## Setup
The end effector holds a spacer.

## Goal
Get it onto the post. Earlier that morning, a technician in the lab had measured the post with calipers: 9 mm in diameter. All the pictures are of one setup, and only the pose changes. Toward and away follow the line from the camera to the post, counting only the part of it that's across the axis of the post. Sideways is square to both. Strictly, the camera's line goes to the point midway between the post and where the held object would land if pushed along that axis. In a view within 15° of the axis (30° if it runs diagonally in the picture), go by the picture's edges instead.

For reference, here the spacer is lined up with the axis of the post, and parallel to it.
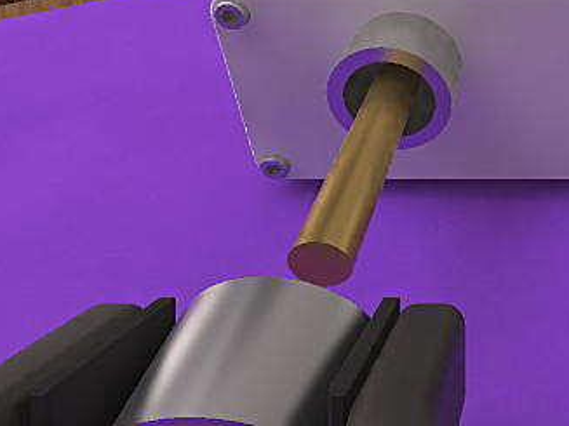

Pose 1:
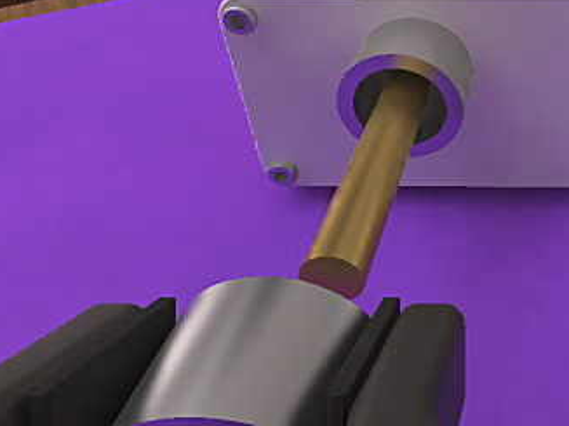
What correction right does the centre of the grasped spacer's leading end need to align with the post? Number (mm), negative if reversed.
2
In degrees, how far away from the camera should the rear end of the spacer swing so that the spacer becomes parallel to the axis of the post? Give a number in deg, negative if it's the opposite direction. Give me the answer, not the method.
0
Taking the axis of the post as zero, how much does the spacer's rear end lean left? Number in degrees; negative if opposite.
0
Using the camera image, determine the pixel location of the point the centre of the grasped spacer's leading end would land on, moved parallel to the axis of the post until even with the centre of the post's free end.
(314, 279)

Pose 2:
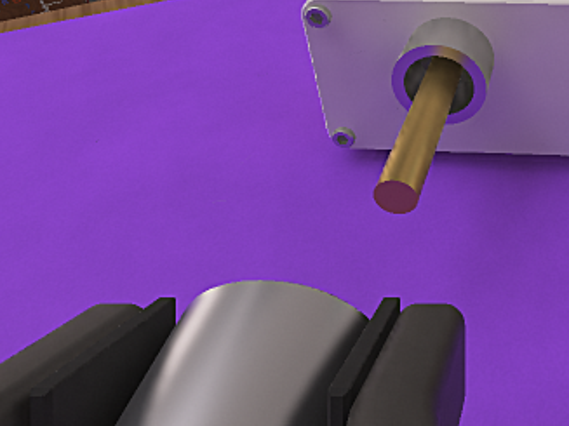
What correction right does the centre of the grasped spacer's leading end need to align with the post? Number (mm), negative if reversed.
6
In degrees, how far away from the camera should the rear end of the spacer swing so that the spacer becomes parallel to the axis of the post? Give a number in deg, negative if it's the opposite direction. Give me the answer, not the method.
-1
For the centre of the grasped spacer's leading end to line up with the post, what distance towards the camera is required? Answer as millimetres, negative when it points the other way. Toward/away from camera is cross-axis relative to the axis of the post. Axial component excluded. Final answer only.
-16
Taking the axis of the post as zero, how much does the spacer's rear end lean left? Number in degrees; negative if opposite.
-3
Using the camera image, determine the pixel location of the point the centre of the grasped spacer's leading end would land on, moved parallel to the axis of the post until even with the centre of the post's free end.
(388, 129)

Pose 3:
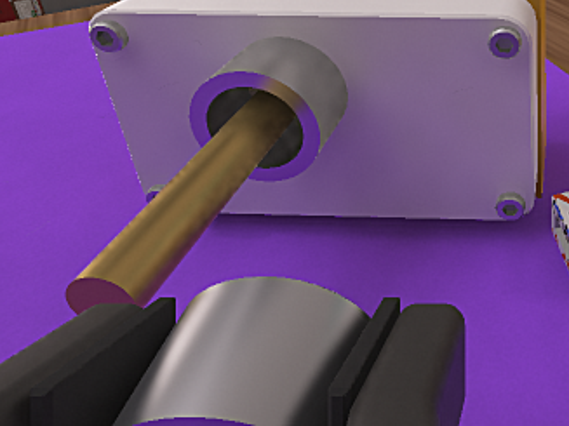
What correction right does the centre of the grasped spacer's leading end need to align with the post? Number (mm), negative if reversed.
-21
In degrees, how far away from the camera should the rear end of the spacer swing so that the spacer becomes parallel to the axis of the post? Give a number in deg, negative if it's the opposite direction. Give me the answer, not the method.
-2
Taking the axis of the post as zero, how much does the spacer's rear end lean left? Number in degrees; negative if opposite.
-4
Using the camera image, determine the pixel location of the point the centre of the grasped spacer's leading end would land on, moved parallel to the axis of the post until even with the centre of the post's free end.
(298, 318)

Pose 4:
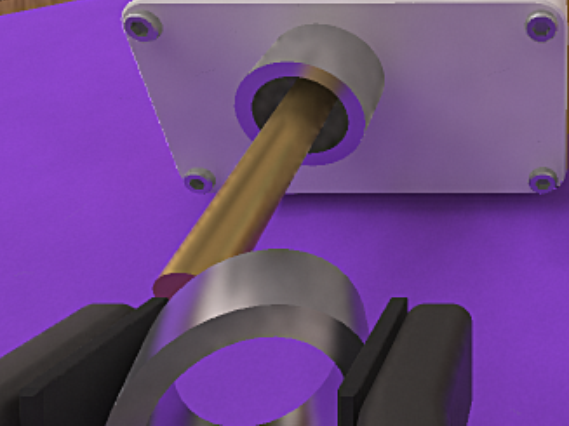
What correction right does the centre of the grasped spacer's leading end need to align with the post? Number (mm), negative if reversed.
-11
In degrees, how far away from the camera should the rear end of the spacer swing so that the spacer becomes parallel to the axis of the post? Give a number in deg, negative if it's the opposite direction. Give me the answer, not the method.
34
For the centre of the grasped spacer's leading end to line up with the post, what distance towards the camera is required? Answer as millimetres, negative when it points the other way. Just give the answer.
-7
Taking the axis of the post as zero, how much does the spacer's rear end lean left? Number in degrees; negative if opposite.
-7
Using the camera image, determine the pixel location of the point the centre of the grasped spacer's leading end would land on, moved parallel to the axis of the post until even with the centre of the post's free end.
(285, 295)

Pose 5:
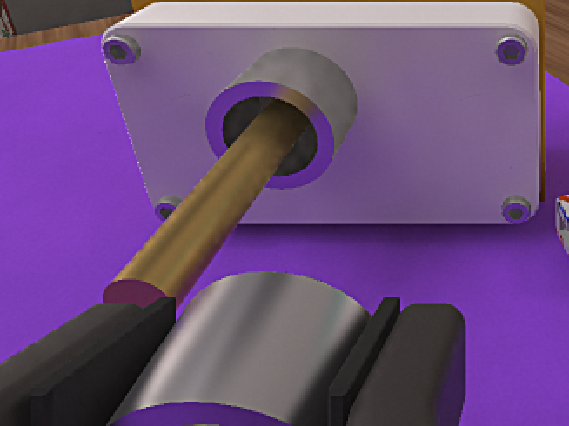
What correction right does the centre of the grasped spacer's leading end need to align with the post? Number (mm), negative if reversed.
-18
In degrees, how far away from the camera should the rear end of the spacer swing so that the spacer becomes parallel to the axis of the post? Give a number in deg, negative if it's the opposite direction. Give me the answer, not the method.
-1
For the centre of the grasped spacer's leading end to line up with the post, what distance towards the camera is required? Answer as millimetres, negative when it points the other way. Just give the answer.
-13
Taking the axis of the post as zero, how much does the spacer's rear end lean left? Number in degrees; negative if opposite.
-1
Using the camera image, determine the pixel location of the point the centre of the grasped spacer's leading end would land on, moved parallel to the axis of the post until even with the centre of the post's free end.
(306, 302)

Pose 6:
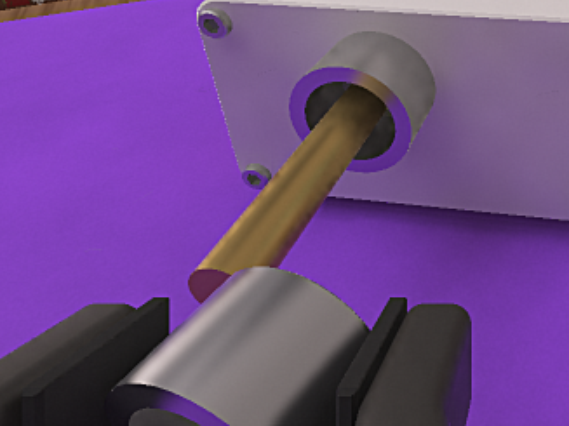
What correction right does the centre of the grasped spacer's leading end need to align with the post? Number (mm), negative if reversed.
-13
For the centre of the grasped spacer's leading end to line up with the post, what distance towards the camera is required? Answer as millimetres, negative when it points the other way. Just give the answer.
-9
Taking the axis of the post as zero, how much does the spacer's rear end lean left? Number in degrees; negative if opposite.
10
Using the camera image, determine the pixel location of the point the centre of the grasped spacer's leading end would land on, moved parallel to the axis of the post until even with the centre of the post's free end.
(327, 305)

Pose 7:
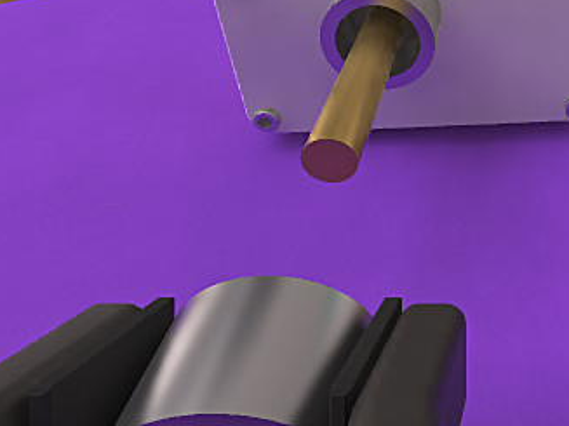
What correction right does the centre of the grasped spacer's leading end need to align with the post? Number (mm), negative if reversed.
-3
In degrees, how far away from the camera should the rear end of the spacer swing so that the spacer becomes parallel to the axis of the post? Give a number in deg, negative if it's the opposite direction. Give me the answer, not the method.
0
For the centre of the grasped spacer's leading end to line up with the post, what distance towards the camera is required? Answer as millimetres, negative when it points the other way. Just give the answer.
4
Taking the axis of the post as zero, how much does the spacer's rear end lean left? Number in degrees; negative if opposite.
0
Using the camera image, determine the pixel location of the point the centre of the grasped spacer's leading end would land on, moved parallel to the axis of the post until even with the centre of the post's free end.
(340, 184)
